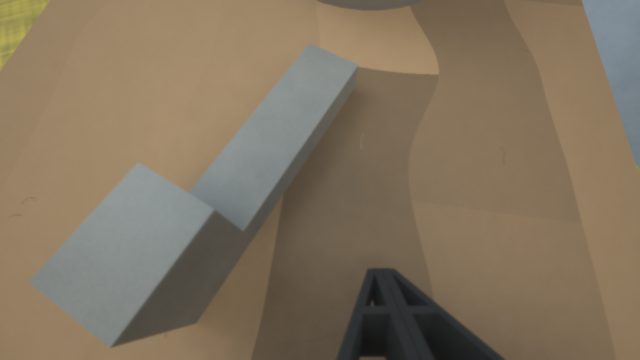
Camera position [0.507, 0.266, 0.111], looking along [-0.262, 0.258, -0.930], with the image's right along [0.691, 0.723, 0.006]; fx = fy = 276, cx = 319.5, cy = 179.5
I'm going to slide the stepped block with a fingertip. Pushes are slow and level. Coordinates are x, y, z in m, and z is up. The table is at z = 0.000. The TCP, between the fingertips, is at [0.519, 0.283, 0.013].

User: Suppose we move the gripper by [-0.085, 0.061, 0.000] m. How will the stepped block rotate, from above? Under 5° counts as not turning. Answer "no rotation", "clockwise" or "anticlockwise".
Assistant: anticlockwise

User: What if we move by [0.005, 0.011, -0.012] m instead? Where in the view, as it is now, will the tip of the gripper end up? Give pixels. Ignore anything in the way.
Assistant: [403, 270]
